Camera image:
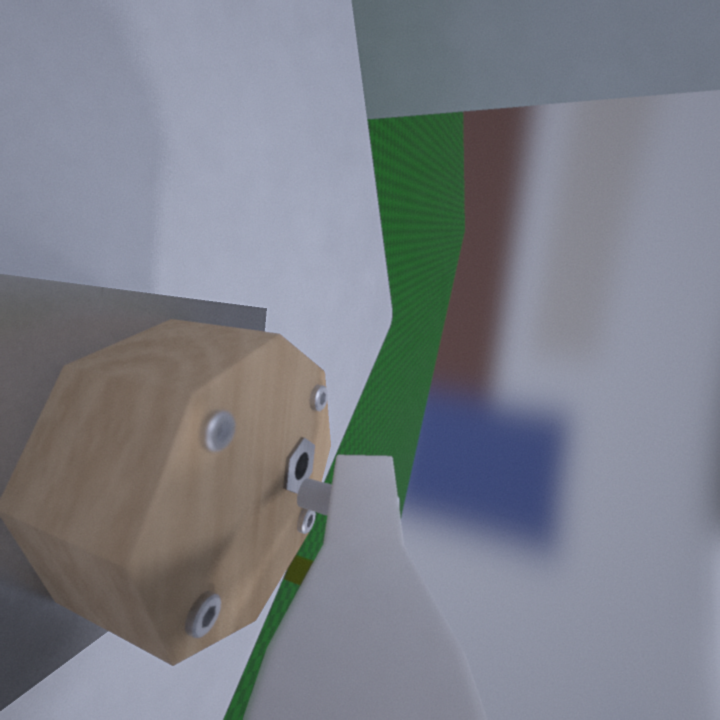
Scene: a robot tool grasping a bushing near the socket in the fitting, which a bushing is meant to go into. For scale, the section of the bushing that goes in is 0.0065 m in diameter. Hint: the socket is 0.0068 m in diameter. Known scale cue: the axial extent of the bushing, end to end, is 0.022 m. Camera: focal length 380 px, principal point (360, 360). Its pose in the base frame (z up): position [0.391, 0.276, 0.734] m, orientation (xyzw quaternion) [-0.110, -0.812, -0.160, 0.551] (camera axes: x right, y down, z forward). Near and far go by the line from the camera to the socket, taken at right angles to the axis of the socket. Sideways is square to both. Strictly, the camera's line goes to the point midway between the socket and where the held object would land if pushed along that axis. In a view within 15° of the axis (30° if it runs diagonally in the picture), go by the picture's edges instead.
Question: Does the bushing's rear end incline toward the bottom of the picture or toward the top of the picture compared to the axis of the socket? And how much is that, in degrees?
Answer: 0°
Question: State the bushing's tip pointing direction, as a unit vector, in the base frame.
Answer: [0.00, 0.00, -1.00]
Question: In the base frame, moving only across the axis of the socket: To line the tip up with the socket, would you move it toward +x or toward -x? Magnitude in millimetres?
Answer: 5 mm -x
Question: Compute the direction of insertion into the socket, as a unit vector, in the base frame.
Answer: [0.00, 0.00, -1.00]
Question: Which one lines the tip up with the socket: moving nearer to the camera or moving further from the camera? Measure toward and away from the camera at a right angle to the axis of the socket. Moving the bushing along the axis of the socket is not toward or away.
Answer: further
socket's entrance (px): (301, 466)
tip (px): (304, 492)
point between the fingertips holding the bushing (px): (363, 504)
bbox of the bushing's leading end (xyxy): [296, 478, 310, 506]
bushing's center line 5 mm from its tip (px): (323, 498)
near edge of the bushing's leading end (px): (298, 491)
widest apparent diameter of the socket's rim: 29 px
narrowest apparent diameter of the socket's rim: 12 px
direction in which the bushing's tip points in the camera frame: [-0.93, -0.14, 0.34]
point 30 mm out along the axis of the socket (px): (424, 498)
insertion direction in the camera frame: [-0.93, -0.14, 0.34]
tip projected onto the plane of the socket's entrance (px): (292, 488)
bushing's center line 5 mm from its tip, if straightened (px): (323, 498)
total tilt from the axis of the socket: 0°
